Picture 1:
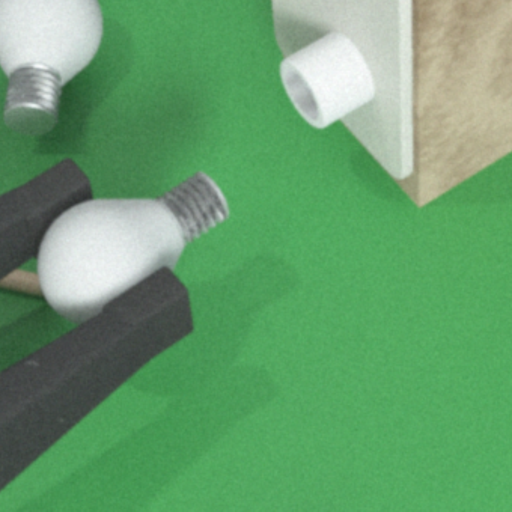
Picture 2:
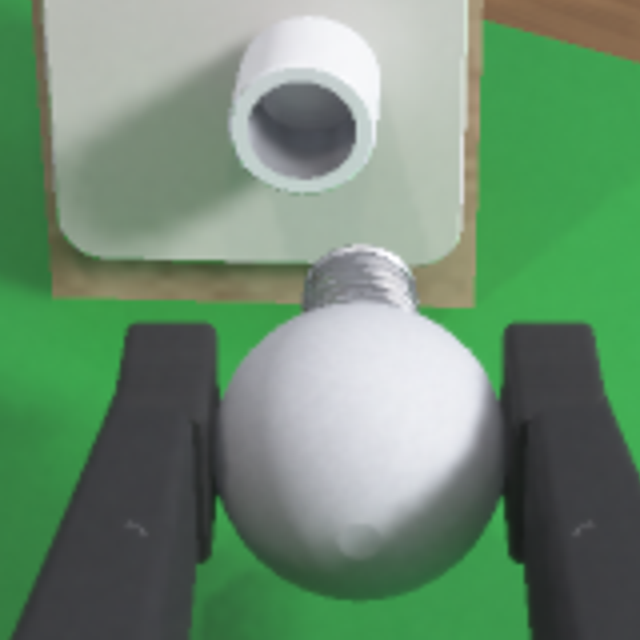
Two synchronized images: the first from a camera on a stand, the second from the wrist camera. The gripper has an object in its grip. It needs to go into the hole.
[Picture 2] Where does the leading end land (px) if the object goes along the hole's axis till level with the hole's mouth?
(371, 164)

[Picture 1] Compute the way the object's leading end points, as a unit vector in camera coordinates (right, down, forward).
[0.77, -0.50, 0.40]

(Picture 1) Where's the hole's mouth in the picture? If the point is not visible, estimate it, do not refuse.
(301, 94)

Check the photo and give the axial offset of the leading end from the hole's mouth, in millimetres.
27.9 mm

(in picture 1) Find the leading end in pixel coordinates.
(213, 194)

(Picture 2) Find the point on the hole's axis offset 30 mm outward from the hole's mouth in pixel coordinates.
(280, 265)

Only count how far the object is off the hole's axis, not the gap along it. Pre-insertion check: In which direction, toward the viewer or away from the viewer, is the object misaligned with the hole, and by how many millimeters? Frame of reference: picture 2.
Away from the viewer, 3.2 mm

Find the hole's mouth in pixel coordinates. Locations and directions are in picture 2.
(301, 130)

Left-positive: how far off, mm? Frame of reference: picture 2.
-8.2 mm

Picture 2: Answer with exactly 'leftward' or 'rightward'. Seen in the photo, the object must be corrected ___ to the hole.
leftward

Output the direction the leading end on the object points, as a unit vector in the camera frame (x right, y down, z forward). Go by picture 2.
[0.00, -0.45, 0.90]

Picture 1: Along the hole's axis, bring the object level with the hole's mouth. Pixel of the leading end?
(323, 129)

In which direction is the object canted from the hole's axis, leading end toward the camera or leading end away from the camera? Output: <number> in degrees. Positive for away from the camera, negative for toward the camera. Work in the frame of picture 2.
0

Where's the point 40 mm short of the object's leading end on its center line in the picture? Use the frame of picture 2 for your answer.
(360, 536)

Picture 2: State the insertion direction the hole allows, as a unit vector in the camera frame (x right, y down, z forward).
[0.05, -0.45, 0.89]

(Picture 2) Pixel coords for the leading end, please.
(360, 292)

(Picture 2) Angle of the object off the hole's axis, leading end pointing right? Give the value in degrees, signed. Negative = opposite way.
-3

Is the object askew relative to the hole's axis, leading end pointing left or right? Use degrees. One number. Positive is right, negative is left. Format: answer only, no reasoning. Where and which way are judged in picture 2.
-3

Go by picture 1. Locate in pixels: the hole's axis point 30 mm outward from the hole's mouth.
(183, 163)
